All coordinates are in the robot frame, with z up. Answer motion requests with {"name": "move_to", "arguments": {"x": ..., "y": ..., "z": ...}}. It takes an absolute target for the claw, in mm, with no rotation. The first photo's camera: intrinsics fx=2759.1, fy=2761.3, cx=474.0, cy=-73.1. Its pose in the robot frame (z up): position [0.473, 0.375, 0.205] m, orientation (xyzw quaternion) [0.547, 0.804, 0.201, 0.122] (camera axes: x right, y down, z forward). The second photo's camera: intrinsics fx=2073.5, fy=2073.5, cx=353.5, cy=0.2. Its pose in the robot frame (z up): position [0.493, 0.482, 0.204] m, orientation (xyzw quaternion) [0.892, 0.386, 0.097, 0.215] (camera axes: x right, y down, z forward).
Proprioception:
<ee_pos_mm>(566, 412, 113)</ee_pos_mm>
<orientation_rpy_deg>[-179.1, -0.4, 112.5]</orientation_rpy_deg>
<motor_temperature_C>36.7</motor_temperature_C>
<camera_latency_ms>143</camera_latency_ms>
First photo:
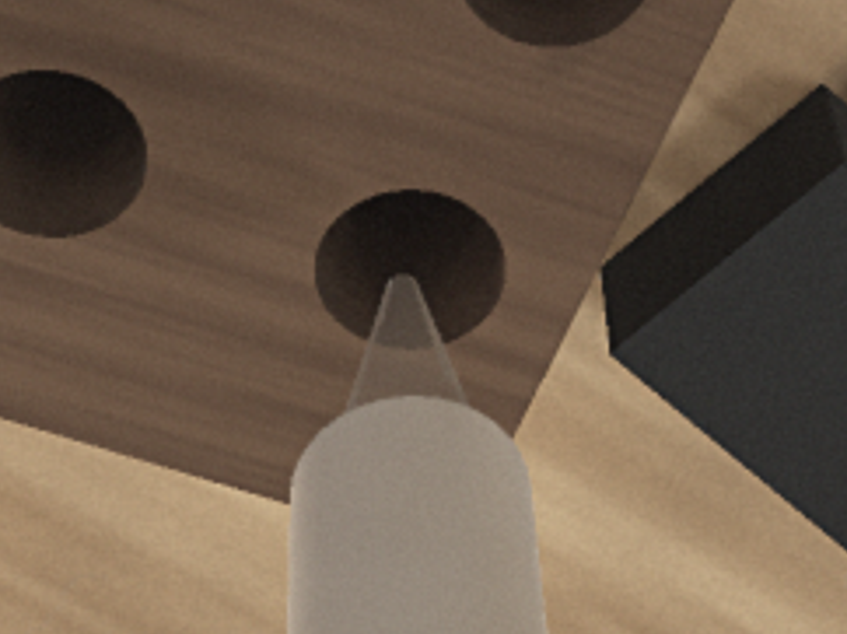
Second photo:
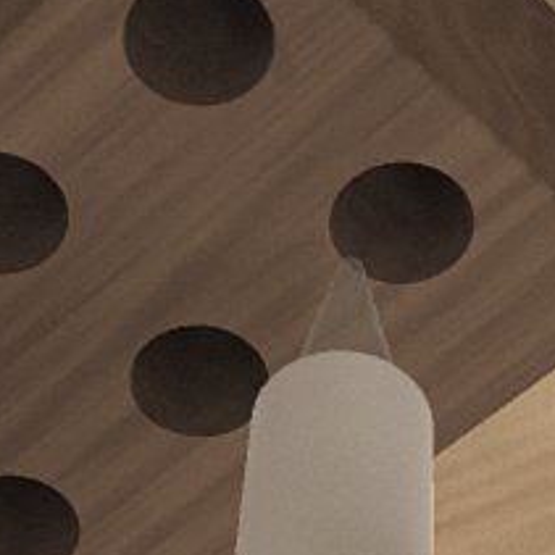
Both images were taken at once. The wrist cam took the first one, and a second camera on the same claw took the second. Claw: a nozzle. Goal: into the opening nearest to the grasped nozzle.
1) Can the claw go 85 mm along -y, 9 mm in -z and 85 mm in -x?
{"name": "move_to", "arguments": {"x": 481, "y": 327, "z": 104}}
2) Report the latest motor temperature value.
36.7 C
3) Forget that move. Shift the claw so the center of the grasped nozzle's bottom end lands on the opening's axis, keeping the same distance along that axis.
{"name": "move_to", "arguments": {"x": 570, "y": 414, "z": 113}}
